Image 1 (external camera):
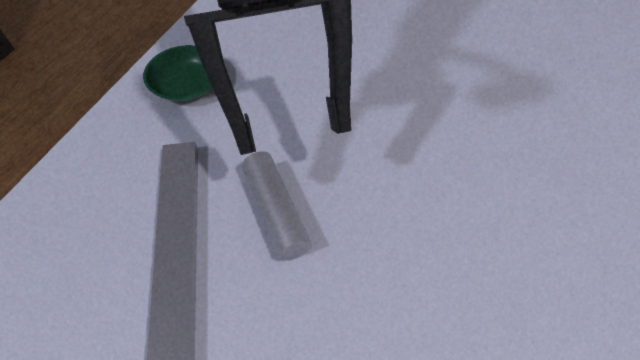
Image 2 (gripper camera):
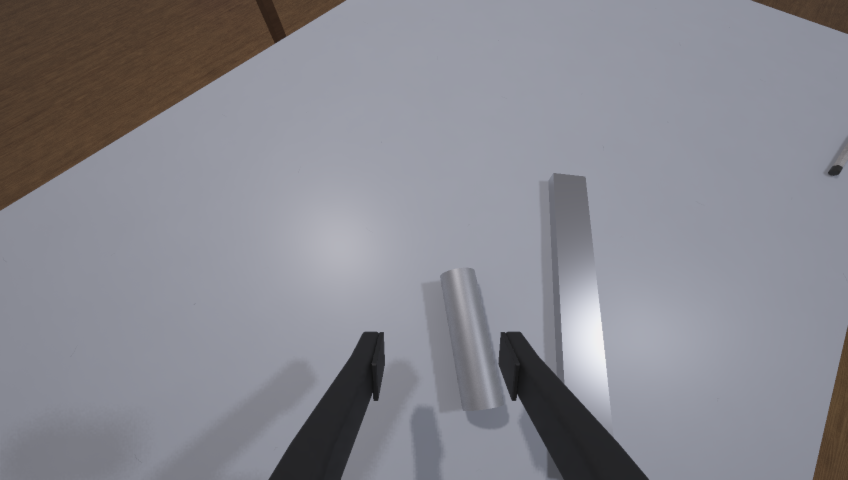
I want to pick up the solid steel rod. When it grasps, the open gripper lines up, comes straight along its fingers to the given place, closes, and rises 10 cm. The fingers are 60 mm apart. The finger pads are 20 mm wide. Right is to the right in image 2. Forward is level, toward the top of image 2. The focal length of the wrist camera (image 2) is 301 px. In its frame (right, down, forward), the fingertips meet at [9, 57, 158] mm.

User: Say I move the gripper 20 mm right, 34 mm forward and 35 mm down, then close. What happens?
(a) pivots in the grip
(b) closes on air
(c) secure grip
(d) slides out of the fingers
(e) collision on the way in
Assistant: b

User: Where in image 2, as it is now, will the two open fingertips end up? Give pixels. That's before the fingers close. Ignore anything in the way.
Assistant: [423, 299] and [512, 299]

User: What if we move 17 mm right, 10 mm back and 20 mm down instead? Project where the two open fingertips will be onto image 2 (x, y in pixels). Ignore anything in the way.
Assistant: [417, 370] and [522, 370]
